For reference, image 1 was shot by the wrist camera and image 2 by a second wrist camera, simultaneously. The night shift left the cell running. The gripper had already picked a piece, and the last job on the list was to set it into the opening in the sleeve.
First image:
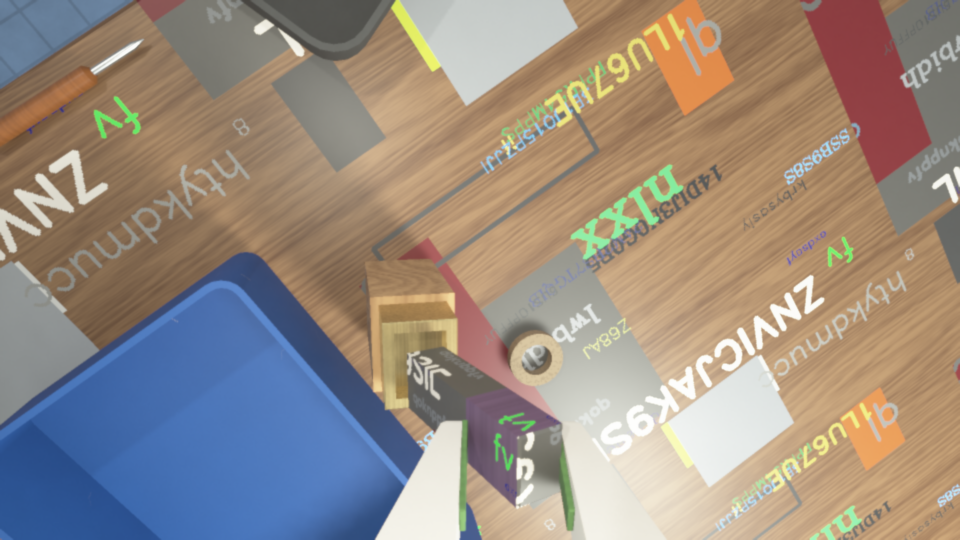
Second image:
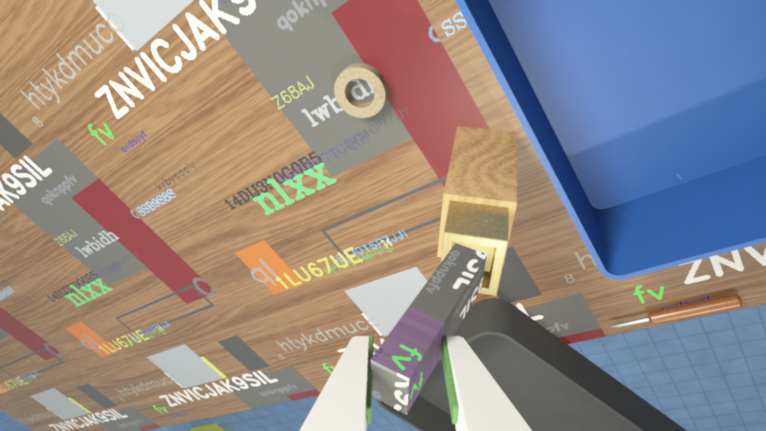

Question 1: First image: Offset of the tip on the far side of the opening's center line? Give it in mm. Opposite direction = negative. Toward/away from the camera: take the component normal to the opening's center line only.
3

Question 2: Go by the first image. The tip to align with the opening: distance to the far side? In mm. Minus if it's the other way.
-3

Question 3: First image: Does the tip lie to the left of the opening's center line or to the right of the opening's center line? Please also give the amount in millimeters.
0 mm

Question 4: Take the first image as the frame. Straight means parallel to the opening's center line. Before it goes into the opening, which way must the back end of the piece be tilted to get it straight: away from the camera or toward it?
The back end must be tilted 5° toward the camera.

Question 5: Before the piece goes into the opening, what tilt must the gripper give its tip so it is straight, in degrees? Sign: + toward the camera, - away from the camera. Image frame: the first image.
-5°

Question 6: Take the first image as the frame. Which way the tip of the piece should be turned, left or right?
It should be turned to the right.

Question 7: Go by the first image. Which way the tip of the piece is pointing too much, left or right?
It points too much to the left.
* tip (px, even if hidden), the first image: (425, 376)
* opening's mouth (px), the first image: (421, 364)
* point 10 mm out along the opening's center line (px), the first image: (425, 377)
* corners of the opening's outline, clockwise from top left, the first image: (393, 333), (446, 330), (447, 394), (395, 399)
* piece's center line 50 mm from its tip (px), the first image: (516, 447)
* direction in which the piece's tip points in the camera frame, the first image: [-0.51, -0.19, 0.84]
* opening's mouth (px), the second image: (471, 265)
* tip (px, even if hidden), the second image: (469, 265)
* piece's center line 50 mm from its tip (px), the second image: (404, 363)
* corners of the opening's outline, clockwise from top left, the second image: (452, 241), (497, 247), (488, 288), (447, 282)
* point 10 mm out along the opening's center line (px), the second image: (469, 284)
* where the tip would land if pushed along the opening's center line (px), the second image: (469, 260)
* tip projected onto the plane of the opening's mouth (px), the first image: (424, 372)
